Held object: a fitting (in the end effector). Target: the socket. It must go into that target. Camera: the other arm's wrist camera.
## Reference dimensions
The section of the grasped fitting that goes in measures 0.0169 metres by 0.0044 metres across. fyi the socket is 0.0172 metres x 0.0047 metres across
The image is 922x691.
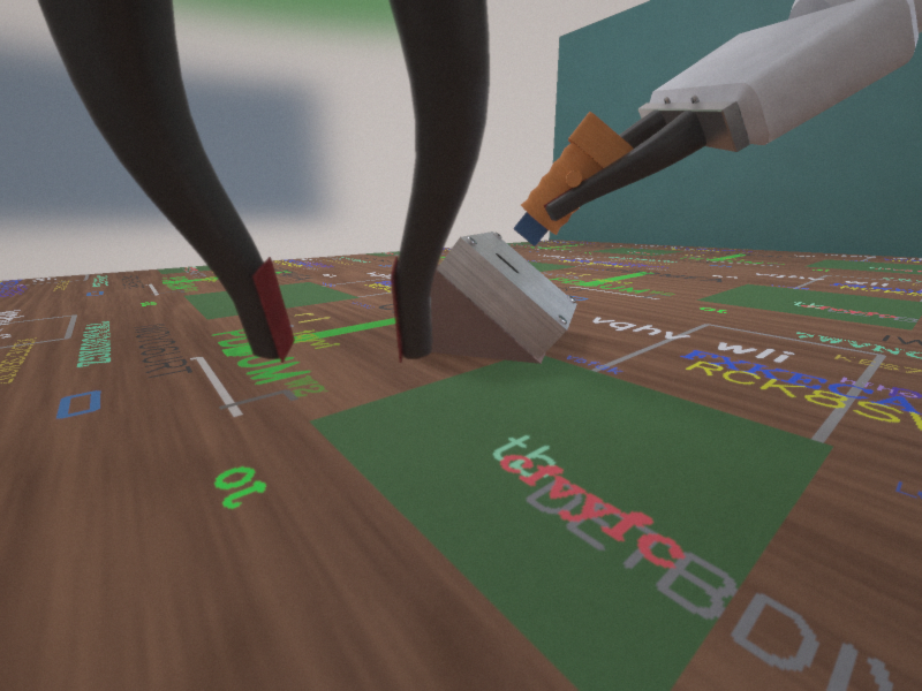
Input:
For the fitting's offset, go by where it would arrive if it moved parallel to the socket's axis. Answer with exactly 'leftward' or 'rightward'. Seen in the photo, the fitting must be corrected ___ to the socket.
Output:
rightward
